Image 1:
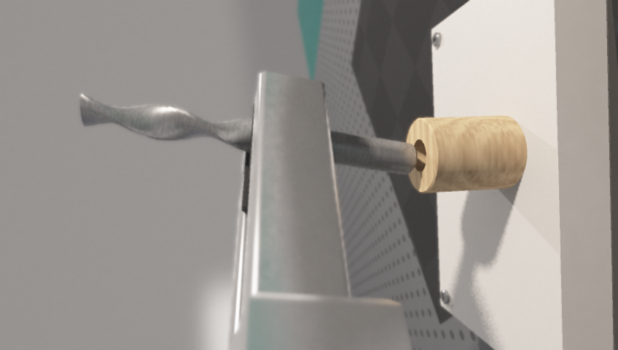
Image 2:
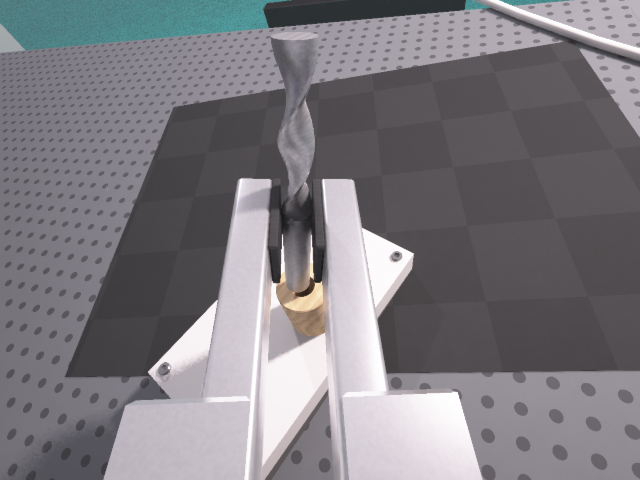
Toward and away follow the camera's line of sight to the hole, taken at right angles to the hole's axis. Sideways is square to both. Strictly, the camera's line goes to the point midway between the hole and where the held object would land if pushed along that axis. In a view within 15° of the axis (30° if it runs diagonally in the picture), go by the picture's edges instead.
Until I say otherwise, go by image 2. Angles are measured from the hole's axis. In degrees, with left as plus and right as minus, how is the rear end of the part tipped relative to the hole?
-12°

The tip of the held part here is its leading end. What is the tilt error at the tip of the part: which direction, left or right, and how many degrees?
Left, 12°

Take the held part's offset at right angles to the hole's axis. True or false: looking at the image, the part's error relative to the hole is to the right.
False

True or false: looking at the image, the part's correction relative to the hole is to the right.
True

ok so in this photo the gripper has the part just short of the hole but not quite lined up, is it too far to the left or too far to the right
too far to the left
